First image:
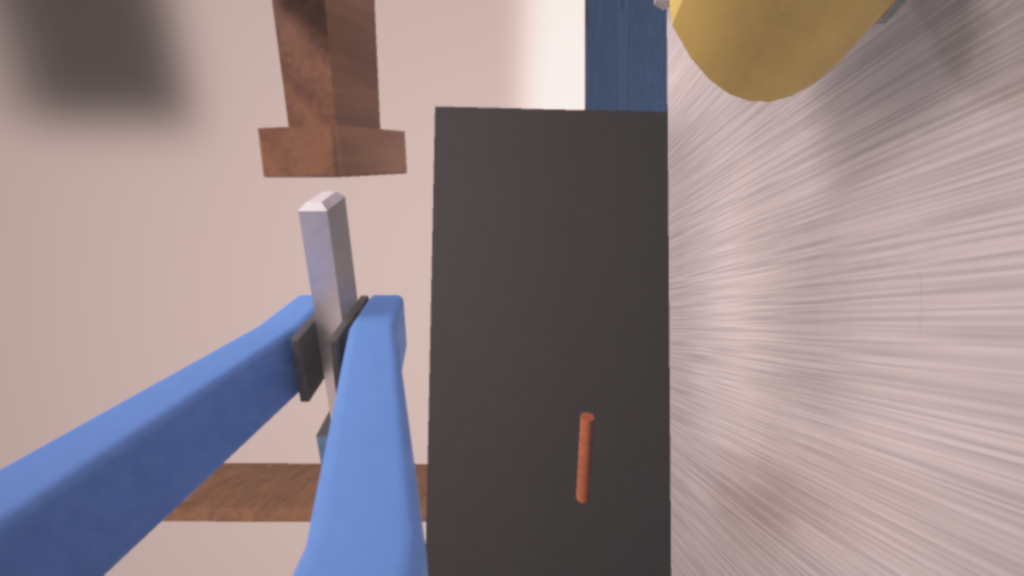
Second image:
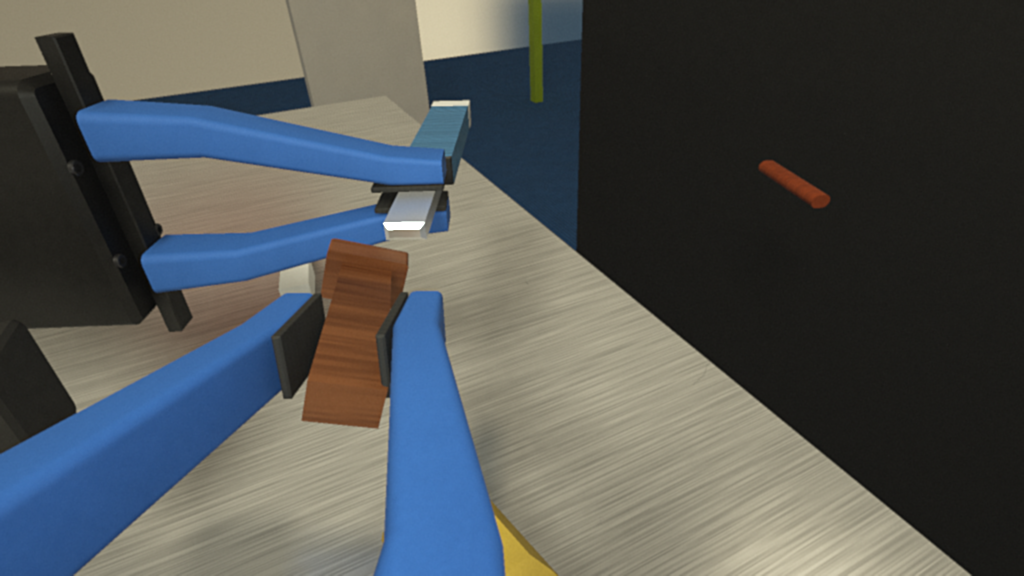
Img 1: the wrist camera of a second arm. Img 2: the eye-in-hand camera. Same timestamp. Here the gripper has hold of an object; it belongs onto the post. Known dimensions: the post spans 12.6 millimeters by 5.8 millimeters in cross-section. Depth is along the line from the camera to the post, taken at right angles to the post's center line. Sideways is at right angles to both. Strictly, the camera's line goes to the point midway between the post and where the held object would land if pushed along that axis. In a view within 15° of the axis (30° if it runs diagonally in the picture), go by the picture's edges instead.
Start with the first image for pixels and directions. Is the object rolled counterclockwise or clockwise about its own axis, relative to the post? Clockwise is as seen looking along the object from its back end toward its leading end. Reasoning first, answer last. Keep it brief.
Across its leading end, its midline runs from [305, 175] to [378, 175]
Matched to the post, that would run from [297, 176] to [383, 174]
So it's rolled about 18° clockwise
Answer: Clockwise
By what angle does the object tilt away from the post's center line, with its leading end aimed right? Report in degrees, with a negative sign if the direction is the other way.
-2
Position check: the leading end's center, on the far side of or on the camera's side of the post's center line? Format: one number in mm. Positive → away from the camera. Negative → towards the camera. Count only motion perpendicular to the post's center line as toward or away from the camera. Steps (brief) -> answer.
The first image: leading end at [340, 175], post at [321, 196]
The second image: leading end at [366, 267], post at [404, 233]
Let g be the gap along the axis, d the offset away from the first image's camera, and s the offset to the right in the first image
s ≈ 4.1 mm
In the first image it looks 3.6 mm out along the axis: 0.98 g + 0.21 d = 3.6
In the second image it looks 14.0 mm out along the axis: 0.48 g - 0.62 d + 0.62 s = 14.0
Solving: g = 6.5 mm, d = -13.4 mm
Answer: -13.4
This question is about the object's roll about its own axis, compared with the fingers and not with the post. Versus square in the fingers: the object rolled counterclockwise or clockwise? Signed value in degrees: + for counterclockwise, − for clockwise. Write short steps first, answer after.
Across its leading end, its midline runs from [305, 175] to [378, 175]
Square in the fingers, that would run from [297, 176] to [383, 174]
So it's rolled about 18° clockwise
Answer: -18
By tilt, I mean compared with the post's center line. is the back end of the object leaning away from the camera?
yes
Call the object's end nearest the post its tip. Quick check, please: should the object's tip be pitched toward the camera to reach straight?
No
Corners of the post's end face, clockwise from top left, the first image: [306, 202], [322, 191], [335, 191], [321, 202]
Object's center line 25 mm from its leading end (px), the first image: [328, 29]
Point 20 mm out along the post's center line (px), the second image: [391, 266]
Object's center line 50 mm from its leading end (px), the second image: [349, 374]
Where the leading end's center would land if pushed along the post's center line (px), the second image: [371, 257]
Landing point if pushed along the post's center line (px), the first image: [345, 210]
